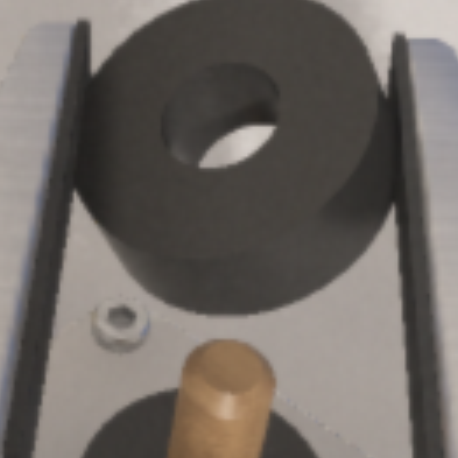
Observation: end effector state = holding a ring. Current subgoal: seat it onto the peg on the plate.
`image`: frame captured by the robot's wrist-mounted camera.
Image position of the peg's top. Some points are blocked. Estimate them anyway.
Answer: [230, 367]
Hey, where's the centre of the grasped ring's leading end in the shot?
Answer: [251, 176]
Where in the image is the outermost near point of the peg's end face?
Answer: [226, 393]
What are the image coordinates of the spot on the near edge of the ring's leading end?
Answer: [237, 318]
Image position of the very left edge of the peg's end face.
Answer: [200, 360]
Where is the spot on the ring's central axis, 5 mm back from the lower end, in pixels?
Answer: [234, 142]
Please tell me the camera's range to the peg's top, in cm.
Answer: 14.6 cm
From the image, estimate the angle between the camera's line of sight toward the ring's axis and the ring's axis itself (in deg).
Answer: 37°
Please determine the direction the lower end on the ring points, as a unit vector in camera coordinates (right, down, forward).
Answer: [0.29, 0.71, 0.65]
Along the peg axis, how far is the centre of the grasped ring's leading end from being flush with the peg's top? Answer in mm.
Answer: 22.5 mm
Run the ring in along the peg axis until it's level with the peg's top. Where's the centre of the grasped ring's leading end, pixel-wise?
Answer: [218, 348]
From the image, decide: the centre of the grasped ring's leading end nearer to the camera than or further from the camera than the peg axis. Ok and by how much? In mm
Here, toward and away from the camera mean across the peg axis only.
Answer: further, 1.7 mm
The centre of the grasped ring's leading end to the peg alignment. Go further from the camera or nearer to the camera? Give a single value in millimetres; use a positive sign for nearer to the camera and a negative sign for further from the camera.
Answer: +1.7
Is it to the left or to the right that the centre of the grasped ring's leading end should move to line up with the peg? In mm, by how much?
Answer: right, 1.4 mm
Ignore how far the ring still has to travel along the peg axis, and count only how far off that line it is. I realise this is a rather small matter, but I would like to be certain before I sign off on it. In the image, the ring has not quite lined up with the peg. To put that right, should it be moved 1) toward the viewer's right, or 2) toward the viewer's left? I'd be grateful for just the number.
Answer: 1
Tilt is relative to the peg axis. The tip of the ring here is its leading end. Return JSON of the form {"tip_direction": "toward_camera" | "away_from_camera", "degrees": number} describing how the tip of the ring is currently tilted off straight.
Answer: {"tip_direction": "away_from_camera", "degrees": 14}
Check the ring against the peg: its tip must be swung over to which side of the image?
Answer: Left
